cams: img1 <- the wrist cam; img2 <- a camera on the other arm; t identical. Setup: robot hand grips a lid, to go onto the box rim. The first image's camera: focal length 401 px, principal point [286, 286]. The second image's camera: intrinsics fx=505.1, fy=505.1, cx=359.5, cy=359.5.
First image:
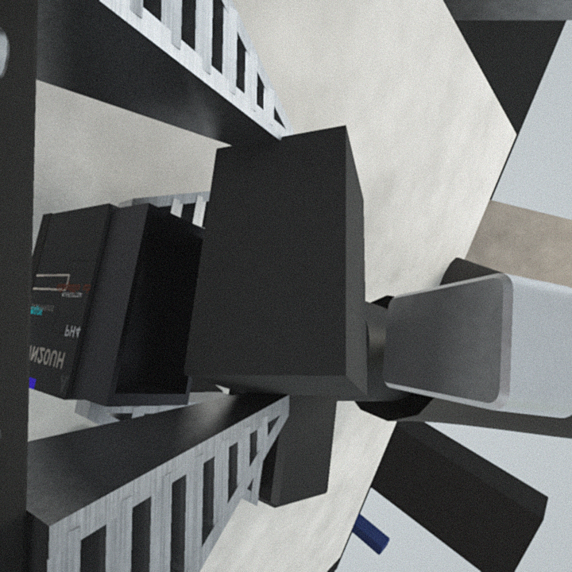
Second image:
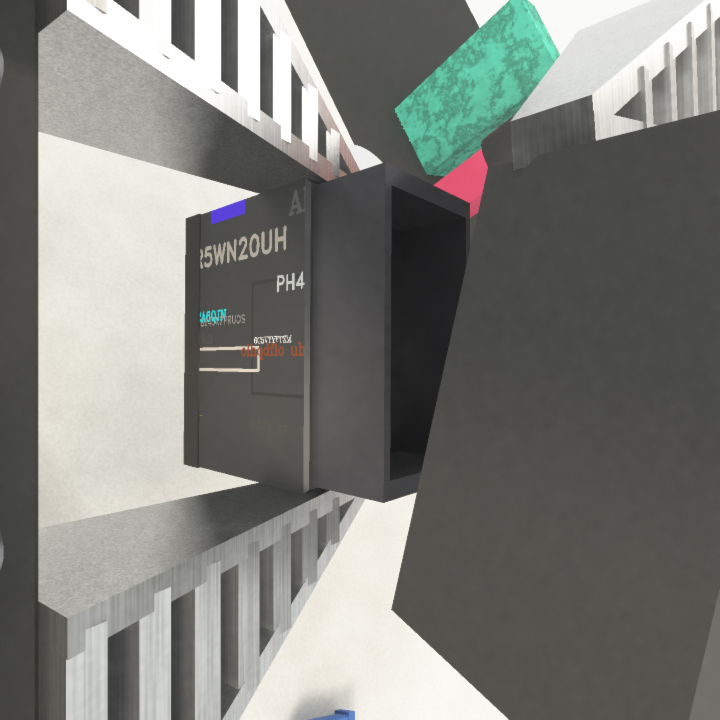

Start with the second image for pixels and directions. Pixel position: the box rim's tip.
[431, 335]
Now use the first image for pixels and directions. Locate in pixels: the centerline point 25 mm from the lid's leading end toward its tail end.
[338, 266]
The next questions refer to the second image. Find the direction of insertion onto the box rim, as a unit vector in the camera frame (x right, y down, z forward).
[-0.75, 0.00, 0.66]
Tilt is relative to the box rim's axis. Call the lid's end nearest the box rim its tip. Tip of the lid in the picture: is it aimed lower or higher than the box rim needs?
higher
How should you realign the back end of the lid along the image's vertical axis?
Tilt it up
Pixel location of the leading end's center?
[517, 404]
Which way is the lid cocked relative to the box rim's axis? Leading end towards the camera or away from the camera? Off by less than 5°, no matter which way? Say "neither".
away
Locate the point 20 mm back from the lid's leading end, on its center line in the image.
[690, 449]
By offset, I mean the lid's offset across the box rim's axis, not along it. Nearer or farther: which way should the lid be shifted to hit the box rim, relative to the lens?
Farther
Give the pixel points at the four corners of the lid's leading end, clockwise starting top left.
[485, 168], [619, 240], [541, 588], [389, 608]
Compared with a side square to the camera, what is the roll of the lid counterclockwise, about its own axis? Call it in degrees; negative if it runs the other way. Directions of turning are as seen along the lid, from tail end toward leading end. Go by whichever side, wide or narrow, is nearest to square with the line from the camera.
3
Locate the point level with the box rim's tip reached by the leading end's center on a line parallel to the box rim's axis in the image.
[419, 398]
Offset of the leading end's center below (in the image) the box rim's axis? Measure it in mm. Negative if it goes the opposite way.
9.2
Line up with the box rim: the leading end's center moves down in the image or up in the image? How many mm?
up, 9.2 mm
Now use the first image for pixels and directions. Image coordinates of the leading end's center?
[229, 275]
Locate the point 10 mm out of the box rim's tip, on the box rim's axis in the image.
[198, 311]
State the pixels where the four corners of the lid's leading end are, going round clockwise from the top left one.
[215, 148], [259, 212], [242, 393], [182, 374]
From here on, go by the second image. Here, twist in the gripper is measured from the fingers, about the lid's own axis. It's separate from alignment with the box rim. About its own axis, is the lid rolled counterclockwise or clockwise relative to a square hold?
clockwise
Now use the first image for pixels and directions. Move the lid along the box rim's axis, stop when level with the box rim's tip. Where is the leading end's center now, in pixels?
[186, 275]
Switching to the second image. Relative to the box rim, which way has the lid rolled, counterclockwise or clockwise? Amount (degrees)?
clockwise, 8°
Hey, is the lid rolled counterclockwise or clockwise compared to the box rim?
clockwise
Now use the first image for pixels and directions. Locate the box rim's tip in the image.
[169, 309]
